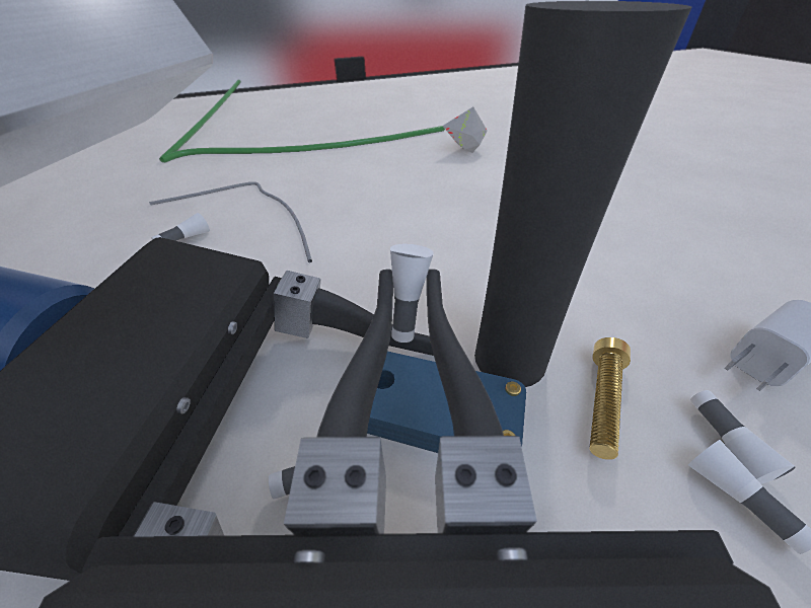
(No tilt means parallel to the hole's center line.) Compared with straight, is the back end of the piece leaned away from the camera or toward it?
Away from the camera
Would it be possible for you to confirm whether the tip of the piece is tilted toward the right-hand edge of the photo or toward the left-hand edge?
It is tilted toward the left-hand edge.
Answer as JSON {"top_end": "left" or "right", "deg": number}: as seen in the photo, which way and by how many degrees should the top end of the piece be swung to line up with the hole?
{"top_end": "left", "deg": 8.0}
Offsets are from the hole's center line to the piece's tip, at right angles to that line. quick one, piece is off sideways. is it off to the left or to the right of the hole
to the right
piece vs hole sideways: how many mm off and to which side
8.9 mm, right
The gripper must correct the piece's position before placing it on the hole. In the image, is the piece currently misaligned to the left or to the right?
To the right
